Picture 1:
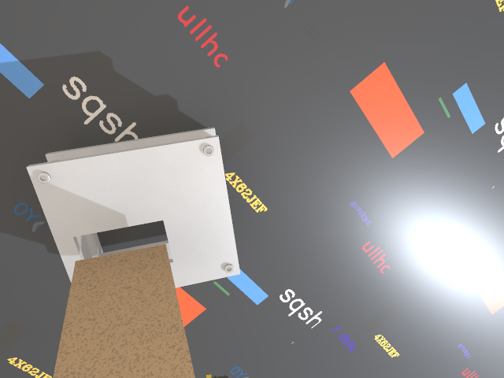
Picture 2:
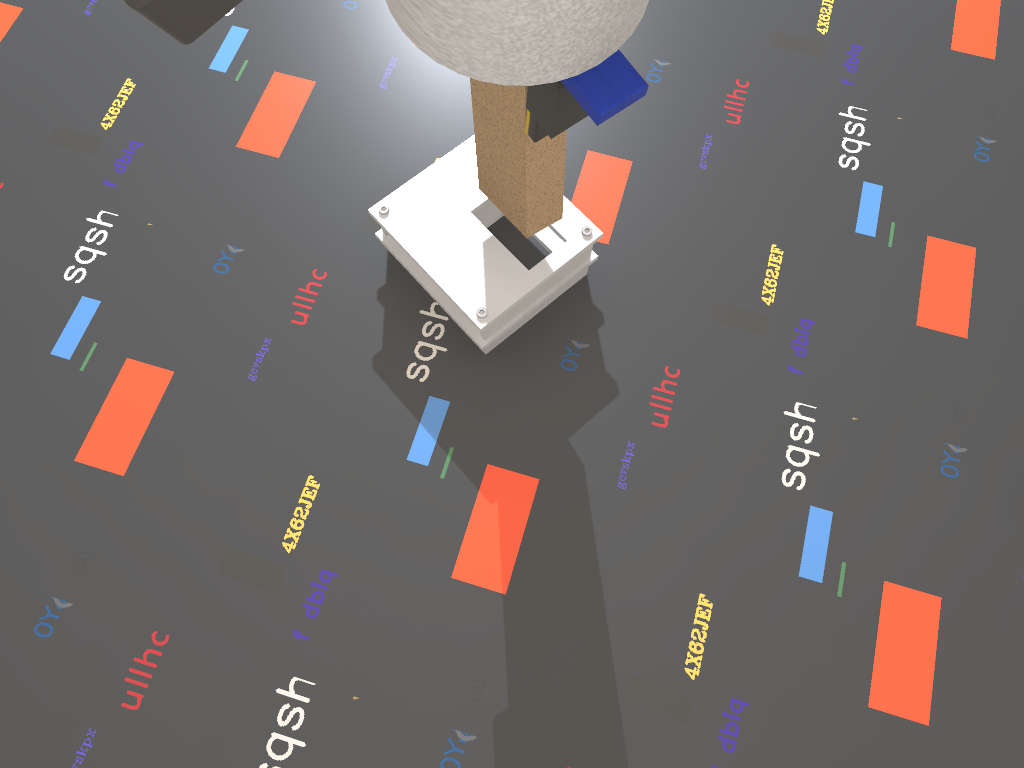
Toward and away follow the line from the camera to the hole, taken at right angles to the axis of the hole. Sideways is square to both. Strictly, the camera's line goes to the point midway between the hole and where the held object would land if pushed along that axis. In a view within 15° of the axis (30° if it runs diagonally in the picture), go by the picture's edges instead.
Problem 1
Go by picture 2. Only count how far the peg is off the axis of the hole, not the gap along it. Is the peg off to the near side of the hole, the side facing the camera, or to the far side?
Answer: far

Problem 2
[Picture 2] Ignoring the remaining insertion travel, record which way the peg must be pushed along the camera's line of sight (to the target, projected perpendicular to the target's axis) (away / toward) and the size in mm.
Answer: Toward, 3.1 mm

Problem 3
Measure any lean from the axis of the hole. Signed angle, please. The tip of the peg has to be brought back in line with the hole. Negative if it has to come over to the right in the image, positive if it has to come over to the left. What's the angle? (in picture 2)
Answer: 2.1°

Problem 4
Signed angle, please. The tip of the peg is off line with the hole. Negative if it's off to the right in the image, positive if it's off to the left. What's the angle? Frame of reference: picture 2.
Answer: -2.1°

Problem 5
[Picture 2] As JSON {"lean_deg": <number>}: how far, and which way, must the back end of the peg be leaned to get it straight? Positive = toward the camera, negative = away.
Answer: {"lean_deg": 9.8}

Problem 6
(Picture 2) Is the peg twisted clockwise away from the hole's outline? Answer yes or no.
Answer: Yes

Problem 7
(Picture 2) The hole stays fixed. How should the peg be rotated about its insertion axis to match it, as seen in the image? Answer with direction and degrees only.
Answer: counterclockwise 5.6 degrees

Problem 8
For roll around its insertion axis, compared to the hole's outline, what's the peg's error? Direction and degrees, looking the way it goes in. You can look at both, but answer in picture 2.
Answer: Clockwise 5.6°
